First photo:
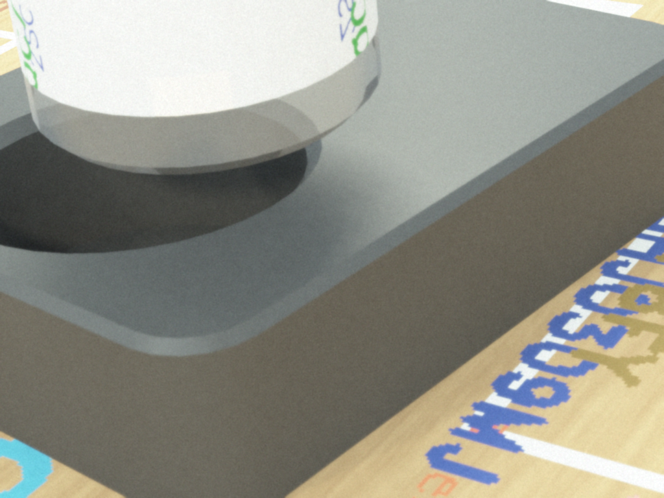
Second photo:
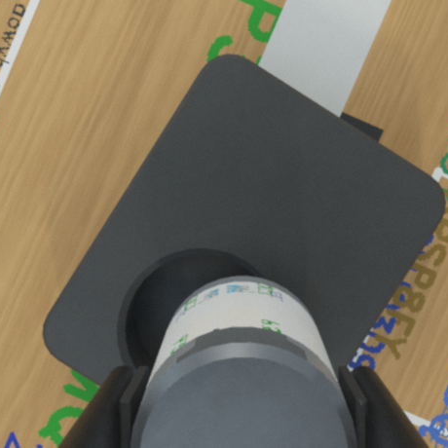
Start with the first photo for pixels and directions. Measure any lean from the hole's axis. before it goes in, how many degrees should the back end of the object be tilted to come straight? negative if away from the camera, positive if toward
-3°
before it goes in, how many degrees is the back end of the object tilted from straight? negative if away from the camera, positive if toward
+3°
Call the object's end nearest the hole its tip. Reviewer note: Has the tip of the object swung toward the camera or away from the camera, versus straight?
The tip has swung 3° away from the camera.
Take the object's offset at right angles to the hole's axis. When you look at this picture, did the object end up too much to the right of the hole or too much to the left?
right
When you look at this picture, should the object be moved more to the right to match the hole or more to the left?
left
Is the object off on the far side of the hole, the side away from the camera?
No
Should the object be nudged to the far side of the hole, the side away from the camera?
Yes
